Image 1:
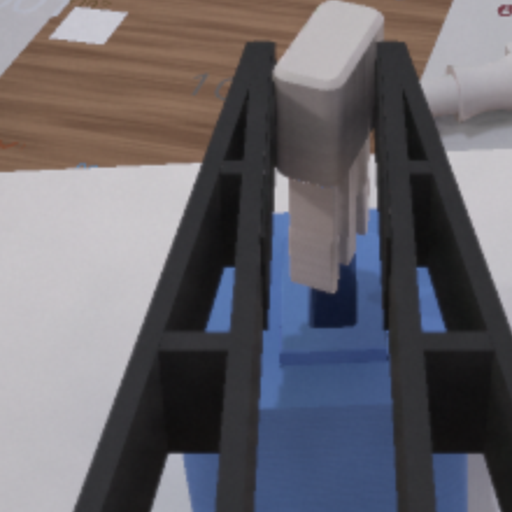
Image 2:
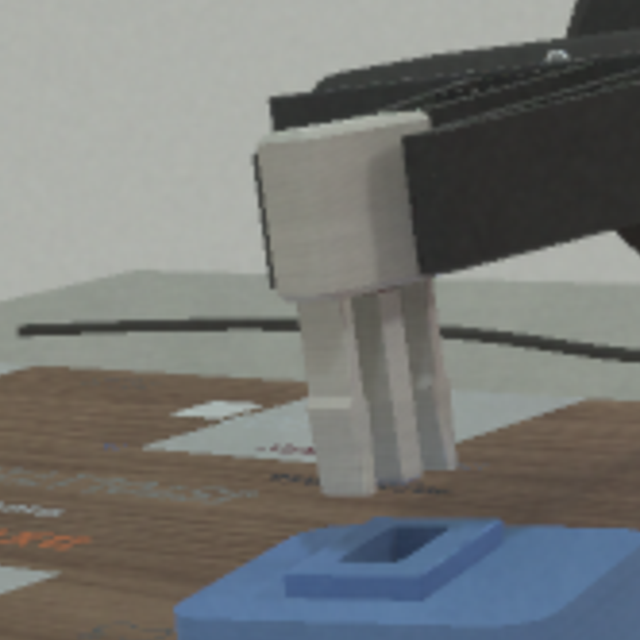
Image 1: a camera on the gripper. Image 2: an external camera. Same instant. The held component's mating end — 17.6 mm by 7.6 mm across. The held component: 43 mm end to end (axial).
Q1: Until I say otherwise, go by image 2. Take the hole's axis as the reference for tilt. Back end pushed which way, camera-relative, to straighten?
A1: Toward the camera.
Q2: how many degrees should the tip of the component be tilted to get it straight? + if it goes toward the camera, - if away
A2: -3°
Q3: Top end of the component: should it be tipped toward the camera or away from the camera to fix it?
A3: toward
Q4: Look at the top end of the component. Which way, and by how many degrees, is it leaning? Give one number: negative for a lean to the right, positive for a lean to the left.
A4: +3°
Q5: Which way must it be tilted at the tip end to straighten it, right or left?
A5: left
